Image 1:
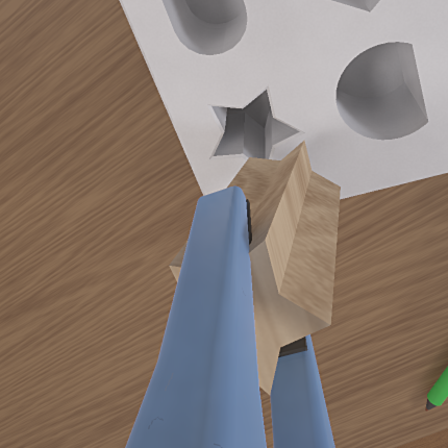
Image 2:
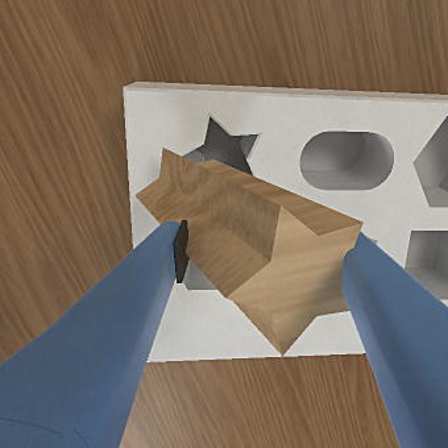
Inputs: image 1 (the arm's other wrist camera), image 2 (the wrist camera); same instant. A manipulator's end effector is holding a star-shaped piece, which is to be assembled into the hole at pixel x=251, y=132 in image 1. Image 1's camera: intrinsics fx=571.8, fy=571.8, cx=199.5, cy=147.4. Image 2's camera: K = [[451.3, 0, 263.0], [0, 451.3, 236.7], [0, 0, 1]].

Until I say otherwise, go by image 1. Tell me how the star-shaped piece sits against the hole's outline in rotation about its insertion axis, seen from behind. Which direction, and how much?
Counterclockwise, 3 degrees
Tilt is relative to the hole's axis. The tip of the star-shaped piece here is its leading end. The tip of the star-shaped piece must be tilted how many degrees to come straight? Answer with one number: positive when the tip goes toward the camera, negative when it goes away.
+16°
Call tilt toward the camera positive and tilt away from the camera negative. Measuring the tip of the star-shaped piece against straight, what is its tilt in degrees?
-16°
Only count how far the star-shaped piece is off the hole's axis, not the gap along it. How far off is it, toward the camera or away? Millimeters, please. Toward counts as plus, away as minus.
-14.0 mm
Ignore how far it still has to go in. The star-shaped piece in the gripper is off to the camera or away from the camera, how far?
Away from the camera, 14.0 mm.
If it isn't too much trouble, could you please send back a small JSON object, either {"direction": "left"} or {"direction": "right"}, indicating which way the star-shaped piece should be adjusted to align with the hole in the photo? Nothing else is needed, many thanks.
{"direction": "left"}
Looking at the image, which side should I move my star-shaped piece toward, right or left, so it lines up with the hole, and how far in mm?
Left, 13.3 mm
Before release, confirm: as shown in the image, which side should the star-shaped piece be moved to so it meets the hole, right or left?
Left
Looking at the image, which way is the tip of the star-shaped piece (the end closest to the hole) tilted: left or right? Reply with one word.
right
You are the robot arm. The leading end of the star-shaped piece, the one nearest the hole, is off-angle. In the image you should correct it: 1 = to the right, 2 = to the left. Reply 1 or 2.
2
